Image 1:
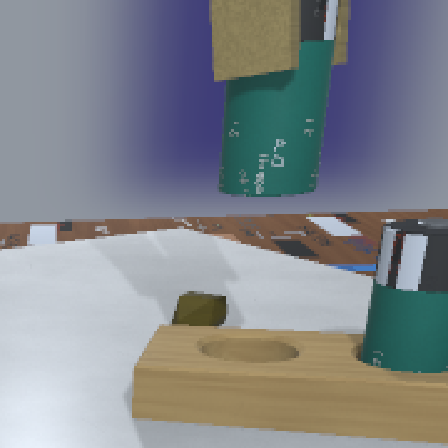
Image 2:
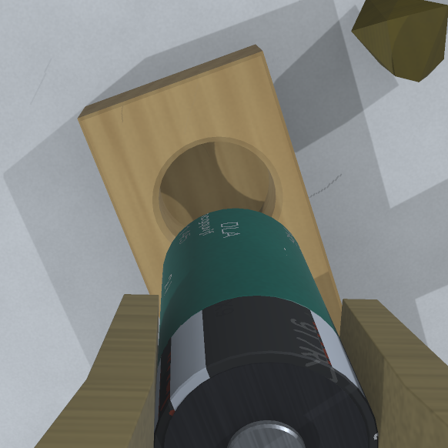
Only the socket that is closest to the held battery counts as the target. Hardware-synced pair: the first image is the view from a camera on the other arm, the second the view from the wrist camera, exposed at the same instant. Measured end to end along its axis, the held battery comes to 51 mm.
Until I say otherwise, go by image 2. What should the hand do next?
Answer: It's lined up and straight, so guide it straight in.
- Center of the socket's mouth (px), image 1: (249, 346)
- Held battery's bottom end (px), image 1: (266, 190)
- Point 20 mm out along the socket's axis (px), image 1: (256, 278)
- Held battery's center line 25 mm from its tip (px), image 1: (276, 88)
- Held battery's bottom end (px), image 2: (233, 274)
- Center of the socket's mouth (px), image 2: (217, 200)
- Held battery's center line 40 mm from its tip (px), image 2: (256, 401)
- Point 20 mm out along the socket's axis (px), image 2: (222, 229)
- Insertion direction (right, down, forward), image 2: [0.01, -0.33, 0.94]
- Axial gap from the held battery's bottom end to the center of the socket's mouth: 44.0 mm
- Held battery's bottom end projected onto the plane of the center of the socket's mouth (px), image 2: (219, 200)
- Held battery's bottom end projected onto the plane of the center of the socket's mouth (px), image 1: (249, 346)
